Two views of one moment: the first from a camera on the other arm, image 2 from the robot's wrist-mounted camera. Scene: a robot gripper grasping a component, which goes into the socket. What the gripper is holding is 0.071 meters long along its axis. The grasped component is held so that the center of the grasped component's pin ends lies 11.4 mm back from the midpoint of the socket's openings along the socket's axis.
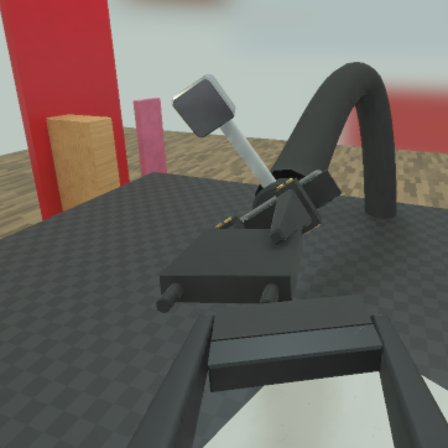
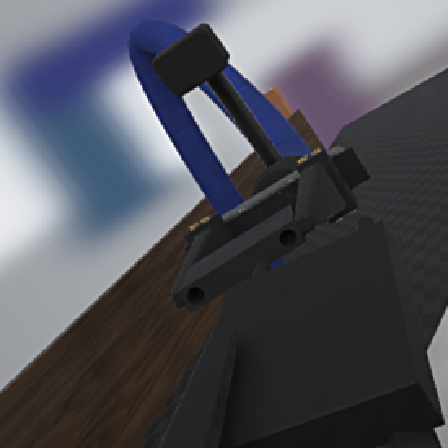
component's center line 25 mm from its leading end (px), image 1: (231,276)
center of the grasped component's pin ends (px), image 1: (213,307)

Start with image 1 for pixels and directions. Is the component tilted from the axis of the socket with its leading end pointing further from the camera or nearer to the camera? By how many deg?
8 degrees nearer
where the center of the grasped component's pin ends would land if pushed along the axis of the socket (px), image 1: (210,329)
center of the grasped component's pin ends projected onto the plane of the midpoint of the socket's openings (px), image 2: (310,235)

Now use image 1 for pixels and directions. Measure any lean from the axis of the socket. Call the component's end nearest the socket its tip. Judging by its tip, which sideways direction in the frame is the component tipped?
Left

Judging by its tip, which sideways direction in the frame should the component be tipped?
Right

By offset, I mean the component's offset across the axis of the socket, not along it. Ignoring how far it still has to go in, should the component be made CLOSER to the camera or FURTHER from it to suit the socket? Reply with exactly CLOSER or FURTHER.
CLOSER

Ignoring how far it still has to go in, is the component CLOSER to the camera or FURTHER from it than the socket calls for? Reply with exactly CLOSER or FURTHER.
FURTHER
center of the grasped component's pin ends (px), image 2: (313,246)
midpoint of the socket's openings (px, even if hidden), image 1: (289,312)
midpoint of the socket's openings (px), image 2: (241,266)

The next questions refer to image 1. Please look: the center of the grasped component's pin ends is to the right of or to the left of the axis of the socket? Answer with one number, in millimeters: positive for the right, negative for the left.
-29.2

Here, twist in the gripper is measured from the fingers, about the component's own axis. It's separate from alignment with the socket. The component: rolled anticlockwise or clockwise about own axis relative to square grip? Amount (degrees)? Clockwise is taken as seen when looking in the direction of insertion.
30 degrees anticlockwise
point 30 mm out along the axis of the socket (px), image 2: (234,305)
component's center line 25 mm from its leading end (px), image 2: (310,294)

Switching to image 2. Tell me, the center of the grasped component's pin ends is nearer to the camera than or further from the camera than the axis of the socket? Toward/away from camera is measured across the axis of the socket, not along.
nearer

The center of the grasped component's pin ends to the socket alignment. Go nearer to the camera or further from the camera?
further
